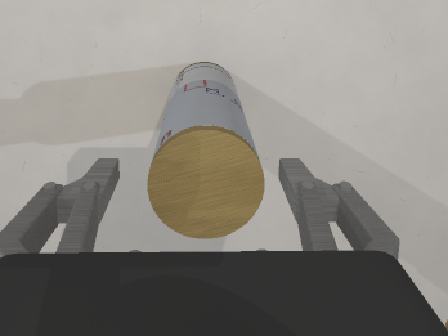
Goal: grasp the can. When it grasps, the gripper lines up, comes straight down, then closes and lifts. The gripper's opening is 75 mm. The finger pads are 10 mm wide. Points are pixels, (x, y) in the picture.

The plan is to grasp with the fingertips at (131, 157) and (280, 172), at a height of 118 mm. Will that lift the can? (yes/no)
yes
